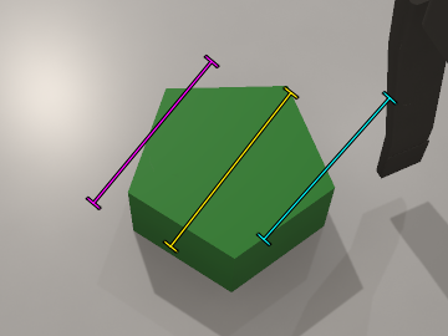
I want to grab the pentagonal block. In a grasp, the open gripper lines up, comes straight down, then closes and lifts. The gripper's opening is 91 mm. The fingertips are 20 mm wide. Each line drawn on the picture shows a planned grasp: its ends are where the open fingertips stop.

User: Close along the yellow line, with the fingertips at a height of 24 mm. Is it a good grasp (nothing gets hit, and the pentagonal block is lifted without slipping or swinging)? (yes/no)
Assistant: yes
